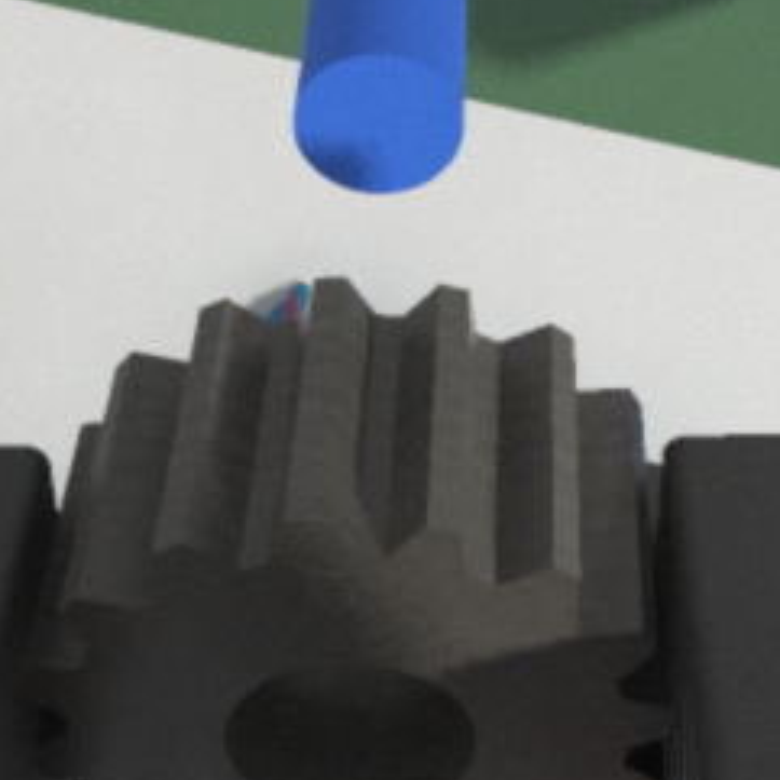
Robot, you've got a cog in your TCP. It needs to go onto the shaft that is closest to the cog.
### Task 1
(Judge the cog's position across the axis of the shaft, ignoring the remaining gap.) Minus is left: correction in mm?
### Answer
-1 mm
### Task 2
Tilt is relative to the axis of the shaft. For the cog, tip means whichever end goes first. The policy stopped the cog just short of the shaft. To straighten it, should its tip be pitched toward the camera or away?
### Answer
Its tip should be pitched away from the camera.
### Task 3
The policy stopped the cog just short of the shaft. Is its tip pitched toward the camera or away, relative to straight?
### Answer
Its tip is pitched toward the camera.
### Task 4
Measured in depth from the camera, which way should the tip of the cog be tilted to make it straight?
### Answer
Away from the camera
